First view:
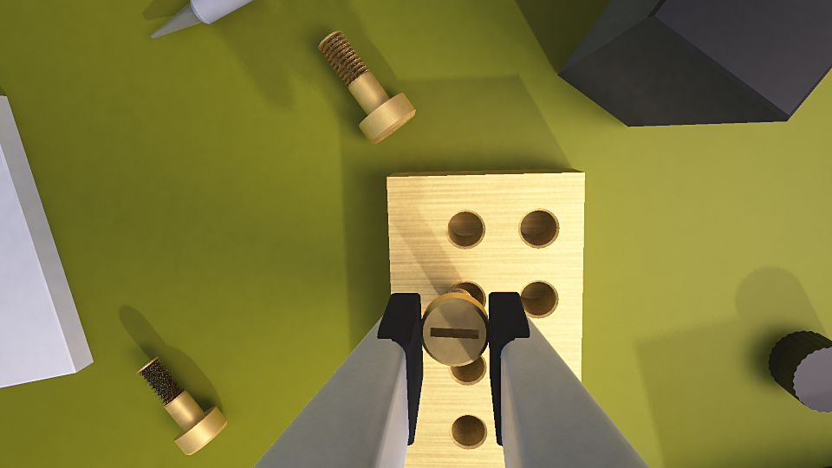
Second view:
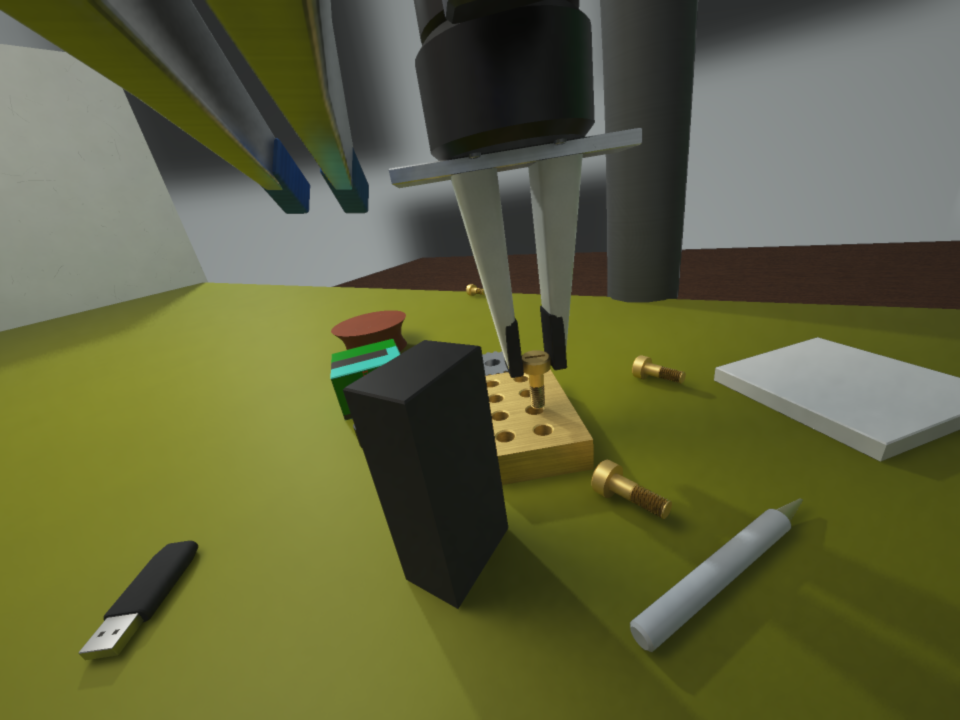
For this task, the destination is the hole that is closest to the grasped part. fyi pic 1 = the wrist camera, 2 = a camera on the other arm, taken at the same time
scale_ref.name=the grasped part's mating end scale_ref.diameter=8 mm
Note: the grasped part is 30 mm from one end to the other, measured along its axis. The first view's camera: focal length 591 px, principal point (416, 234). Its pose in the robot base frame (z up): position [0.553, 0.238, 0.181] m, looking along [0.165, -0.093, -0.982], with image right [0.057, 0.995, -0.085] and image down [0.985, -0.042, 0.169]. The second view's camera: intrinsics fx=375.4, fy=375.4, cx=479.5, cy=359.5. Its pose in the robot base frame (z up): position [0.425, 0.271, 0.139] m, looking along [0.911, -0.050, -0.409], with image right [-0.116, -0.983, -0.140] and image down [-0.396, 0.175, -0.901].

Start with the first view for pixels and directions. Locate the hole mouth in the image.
(466, 299)

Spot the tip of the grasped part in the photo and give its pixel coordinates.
(458, 302)

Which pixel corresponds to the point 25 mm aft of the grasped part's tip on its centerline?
(455, 327)

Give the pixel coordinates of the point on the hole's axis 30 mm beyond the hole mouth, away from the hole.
(466, 337)

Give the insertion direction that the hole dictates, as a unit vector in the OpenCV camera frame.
[0.08, -0.17, 0.98]

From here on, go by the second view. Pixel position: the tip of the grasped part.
(537, 404)

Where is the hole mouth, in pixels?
(534, 409)

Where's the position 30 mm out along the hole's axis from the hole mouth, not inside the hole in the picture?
(529, 360)

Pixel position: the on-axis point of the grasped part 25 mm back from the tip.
(535, 364)

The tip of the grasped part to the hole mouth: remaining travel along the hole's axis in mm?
3 mm

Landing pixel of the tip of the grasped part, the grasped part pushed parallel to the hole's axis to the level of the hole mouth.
(538, 408)

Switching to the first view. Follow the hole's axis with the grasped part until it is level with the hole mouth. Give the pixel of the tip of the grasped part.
(458, 300)

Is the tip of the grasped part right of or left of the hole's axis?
Left

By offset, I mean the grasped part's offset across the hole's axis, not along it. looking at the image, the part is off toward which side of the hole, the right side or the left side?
the left side

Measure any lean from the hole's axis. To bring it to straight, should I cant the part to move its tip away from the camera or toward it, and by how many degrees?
Tip toward the camera, 3.7°

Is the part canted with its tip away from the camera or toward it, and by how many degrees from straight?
Tip away from the camera, 3.7°

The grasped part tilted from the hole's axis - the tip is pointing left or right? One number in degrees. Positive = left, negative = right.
-1.0
